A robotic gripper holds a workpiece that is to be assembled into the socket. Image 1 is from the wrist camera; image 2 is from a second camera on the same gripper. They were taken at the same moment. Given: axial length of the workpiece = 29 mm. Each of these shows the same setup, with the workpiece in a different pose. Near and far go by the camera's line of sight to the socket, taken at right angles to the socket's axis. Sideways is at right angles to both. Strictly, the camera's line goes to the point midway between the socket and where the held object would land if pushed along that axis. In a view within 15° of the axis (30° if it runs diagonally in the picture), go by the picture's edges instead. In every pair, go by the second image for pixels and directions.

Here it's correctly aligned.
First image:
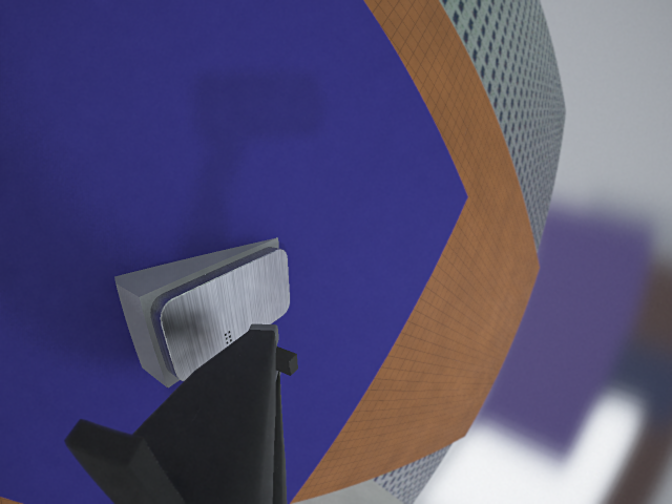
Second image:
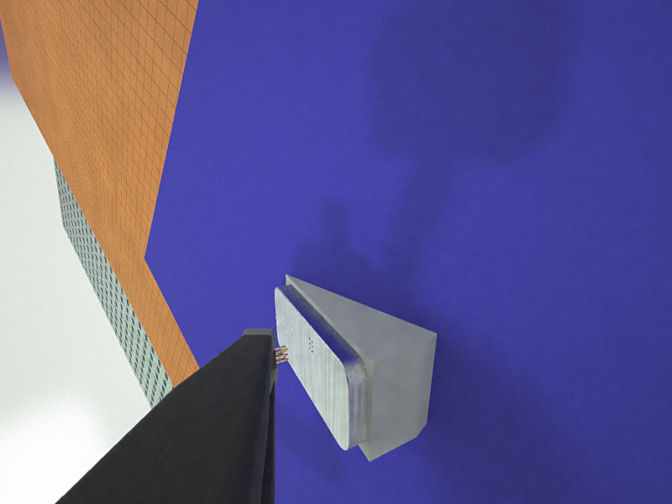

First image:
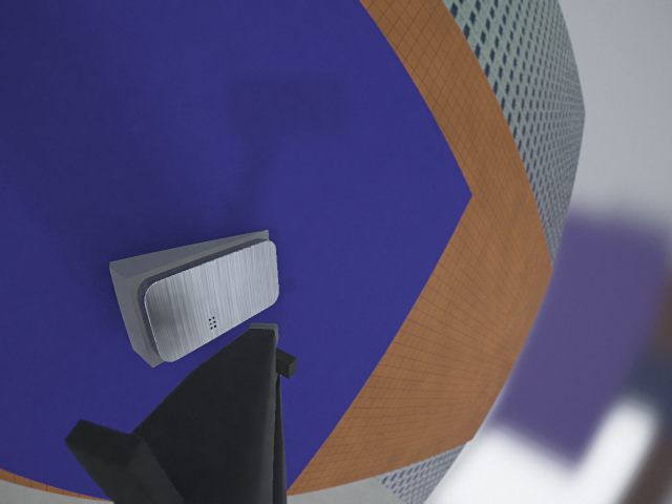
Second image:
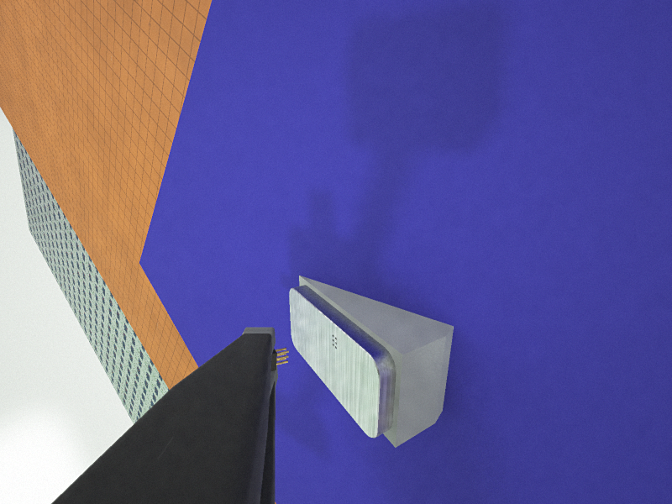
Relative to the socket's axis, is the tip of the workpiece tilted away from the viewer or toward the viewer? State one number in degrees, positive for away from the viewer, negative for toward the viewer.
3

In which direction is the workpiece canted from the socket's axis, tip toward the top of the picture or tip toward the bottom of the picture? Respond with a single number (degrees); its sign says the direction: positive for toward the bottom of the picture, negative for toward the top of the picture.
6

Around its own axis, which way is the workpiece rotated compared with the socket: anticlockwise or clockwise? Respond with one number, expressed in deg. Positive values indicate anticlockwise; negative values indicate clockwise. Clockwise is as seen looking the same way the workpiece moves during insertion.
0

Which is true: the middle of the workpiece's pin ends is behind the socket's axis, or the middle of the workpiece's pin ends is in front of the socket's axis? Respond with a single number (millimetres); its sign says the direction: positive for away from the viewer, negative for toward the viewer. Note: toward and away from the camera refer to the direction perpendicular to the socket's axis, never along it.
-1.1

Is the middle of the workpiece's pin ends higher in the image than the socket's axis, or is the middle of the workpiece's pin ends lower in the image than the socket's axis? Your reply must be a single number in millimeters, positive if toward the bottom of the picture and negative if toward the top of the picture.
-1.6

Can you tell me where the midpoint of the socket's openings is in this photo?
(334, 341)

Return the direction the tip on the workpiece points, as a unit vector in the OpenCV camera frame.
[0.86, -0.05, 0.50]

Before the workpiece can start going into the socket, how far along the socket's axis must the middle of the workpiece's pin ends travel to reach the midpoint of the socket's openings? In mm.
24.9 mm

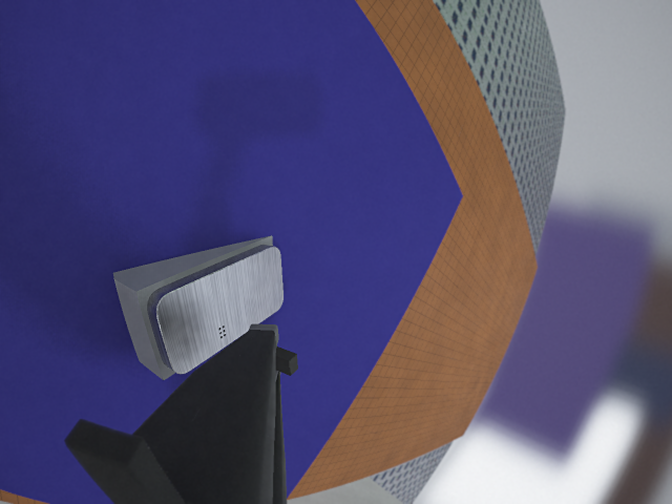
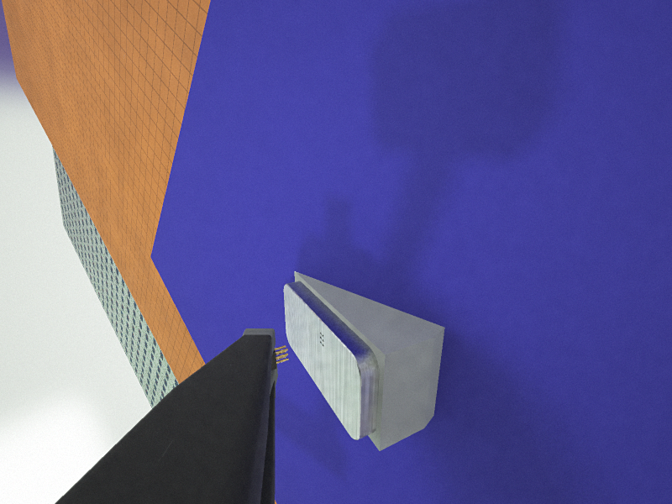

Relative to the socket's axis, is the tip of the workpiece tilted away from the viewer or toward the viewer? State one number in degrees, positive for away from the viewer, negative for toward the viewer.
0

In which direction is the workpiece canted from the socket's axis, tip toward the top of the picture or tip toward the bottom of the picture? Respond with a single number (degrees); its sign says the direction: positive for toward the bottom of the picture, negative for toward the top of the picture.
0

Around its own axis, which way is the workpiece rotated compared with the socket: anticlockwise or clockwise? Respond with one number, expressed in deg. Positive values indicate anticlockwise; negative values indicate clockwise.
0

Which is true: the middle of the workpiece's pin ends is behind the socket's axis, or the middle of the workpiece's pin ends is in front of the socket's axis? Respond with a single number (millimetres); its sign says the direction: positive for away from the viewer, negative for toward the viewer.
-1.6

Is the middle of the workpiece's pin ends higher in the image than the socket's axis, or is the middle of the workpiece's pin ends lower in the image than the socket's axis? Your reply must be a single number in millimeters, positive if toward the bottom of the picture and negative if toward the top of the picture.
1.2

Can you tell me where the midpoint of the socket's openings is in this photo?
(321, 339)

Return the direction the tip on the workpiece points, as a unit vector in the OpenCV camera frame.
[0.88, -0.15, 0.44]

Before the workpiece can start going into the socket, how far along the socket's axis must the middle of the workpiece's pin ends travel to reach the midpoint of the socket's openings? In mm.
18.2 mm

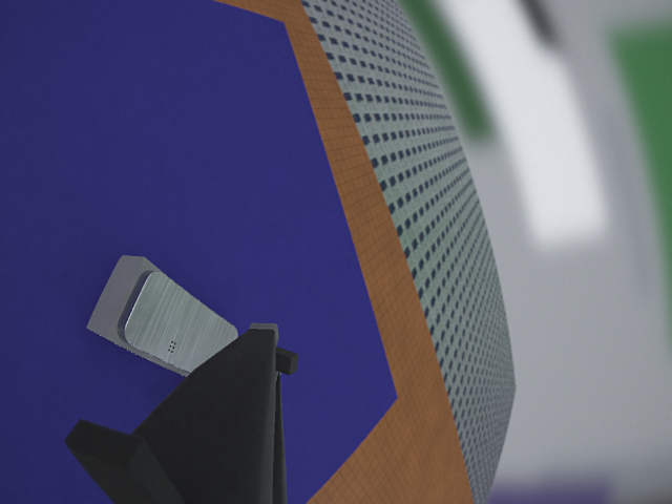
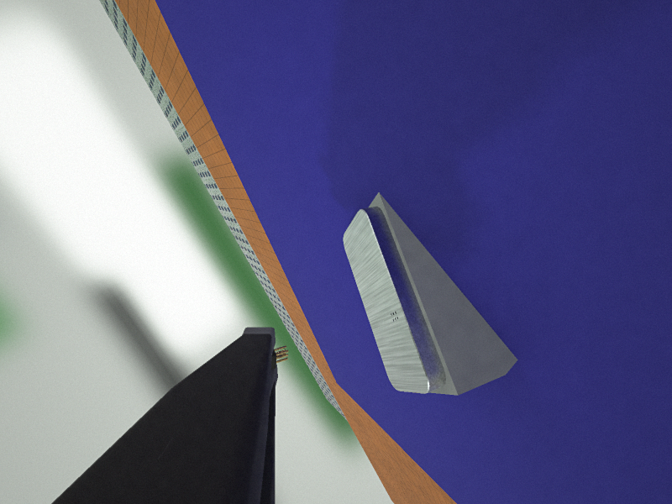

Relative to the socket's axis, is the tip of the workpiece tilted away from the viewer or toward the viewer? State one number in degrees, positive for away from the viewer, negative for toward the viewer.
8

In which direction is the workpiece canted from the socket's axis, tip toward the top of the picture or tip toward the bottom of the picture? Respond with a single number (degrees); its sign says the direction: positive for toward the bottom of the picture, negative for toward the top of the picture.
1

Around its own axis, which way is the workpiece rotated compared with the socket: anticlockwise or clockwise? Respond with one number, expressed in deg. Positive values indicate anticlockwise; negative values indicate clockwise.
35

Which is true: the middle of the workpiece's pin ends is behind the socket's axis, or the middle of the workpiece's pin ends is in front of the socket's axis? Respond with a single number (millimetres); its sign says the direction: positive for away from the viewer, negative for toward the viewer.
11.9

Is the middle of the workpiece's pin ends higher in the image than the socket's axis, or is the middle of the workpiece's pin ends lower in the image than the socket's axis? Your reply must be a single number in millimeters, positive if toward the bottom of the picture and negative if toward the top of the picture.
1.1

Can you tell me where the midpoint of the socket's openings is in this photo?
(394, 316)

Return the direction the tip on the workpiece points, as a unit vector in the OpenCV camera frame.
[0.88, -0.15, 0.44]

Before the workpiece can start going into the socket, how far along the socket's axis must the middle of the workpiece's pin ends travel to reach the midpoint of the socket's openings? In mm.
50.0 mm

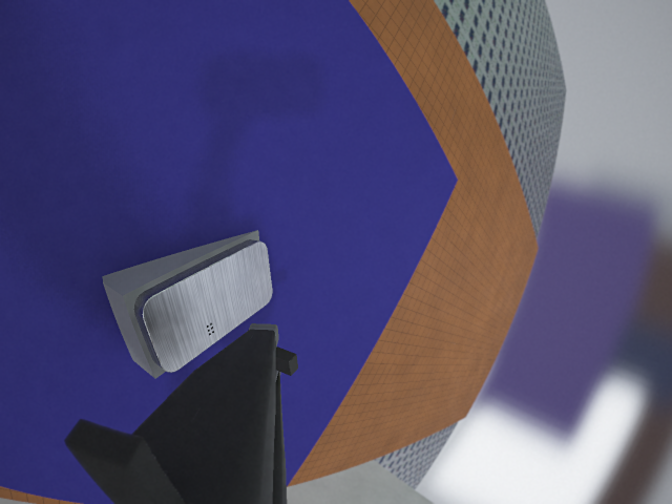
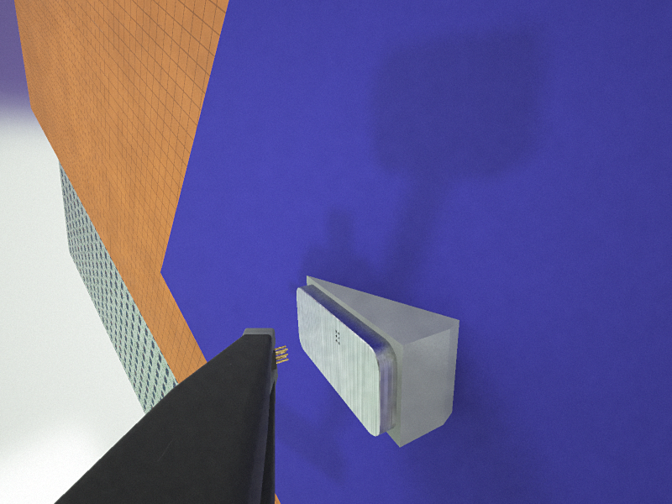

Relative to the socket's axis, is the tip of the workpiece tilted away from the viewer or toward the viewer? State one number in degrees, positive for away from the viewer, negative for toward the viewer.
0

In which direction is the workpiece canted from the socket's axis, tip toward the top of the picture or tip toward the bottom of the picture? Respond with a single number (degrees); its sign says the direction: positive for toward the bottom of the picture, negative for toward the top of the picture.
0

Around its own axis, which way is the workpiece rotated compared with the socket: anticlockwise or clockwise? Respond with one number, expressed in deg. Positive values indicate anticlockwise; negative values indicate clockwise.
0

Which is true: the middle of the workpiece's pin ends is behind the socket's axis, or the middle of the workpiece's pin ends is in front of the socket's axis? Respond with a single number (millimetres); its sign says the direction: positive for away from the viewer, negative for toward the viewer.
0.0

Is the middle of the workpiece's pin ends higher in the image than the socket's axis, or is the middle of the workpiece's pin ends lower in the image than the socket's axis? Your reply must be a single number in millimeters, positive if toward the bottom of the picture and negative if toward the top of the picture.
0.1

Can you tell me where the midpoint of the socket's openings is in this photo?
(337, 337)

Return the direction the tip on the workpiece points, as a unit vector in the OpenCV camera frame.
[0.88, -0.14, 0.45]

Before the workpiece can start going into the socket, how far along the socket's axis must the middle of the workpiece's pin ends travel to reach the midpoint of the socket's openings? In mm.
25.7 mm
